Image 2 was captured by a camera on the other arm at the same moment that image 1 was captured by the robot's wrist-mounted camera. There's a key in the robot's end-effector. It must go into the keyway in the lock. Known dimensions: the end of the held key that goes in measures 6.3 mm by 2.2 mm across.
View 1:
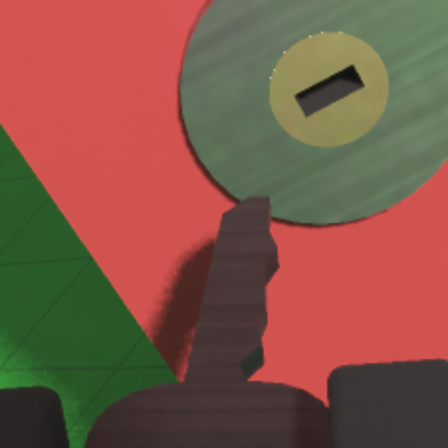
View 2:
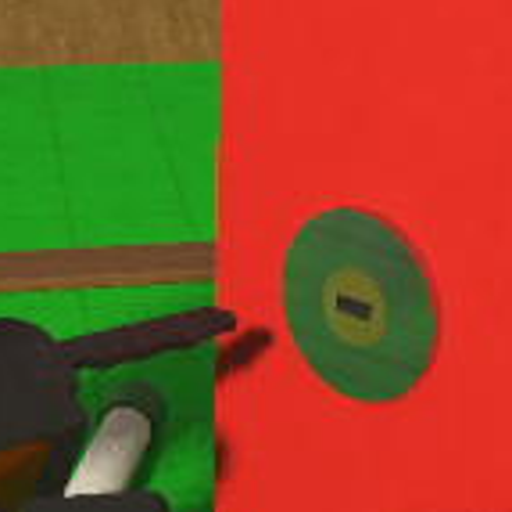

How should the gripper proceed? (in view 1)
Tilt the key's tail end 12° to the right, pivoting on its tip. Twist it 23° anticlockwise, as seen from its tail end. Shift the key 10 mm to the right and 2 mm nearer to the camera. Then push it straight in.
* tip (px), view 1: (260, 206)
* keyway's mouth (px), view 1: (329, 90)
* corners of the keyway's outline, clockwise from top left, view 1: (293, 95), (353, 63), (365, 86), (305, 117)
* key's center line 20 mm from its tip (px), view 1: (236, 328)
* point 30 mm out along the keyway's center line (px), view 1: (377, 222)
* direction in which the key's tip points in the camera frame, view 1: [0.05, -0.63, 0.78]
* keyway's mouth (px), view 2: (354, 307)
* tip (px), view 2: (233, 320)
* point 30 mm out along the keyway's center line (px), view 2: (219, 365)
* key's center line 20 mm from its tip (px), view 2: (119, 348)
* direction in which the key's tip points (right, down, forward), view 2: [0.83, -0.26, 0.49]
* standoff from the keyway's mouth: 16 mm
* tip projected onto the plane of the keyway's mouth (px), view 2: (304, 291)
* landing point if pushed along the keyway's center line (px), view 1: (244, 137)
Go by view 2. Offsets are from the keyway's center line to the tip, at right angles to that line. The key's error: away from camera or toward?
Away from the camera.
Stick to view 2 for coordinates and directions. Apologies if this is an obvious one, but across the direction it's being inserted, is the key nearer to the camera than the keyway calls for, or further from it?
further
